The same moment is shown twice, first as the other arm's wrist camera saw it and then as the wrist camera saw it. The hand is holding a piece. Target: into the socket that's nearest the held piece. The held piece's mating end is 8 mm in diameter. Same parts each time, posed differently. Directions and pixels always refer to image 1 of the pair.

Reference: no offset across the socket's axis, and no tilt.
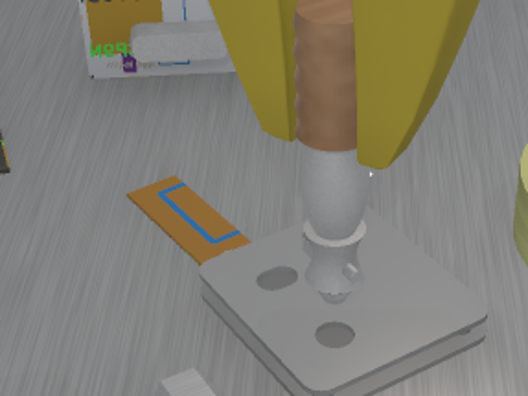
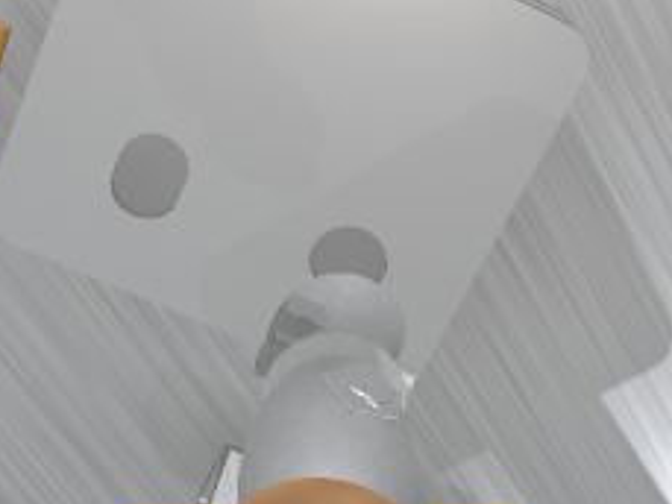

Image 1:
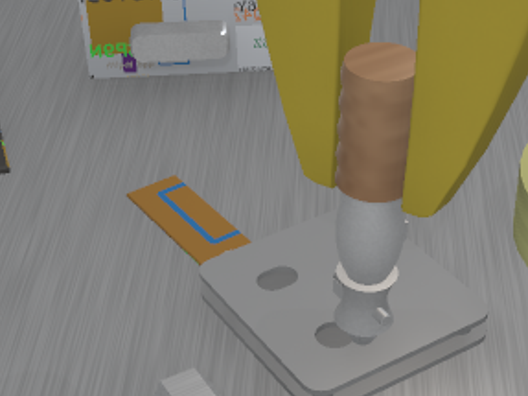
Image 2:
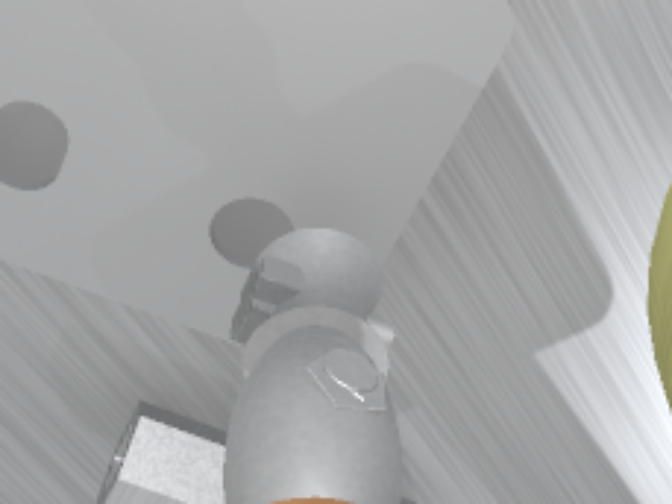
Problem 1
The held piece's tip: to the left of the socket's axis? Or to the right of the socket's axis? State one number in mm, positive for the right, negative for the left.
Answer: +5.9
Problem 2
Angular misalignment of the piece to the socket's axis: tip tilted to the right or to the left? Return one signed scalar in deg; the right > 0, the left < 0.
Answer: -2
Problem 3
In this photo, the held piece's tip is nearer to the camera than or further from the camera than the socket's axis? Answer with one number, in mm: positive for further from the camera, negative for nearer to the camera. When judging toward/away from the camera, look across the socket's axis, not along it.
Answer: -3.5
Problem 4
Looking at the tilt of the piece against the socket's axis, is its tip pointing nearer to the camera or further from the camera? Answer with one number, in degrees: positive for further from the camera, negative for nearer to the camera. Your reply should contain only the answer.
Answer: +1

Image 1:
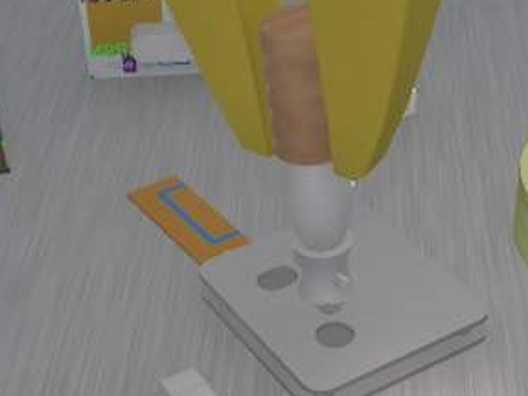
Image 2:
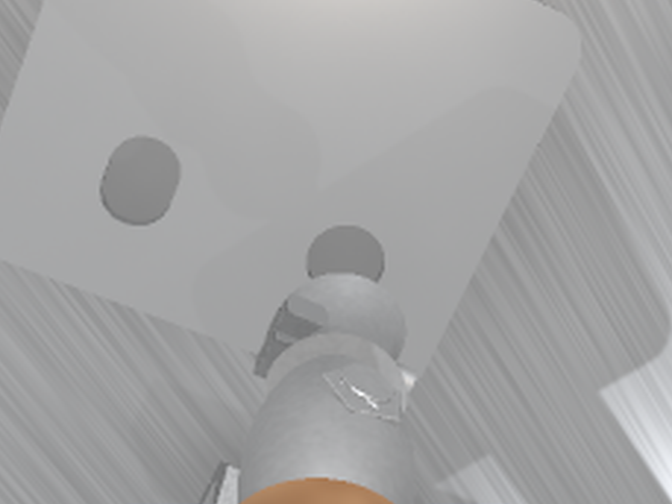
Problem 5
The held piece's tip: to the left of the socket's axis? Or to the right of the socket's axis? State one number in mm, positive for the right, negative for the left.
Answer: -1.0
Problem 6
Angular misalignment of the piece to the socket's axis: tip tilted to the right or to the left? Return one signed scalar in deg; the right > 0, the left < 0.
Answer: +5
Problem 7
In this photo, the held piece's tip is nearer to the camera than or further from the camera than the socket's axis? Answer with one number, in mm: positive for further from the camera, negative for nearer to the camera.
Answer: -0.9
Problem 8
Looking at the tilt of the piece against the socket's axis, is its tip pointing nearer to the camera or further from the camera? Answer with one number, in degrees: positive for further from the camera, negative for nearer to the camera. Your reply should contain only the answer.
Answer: 0
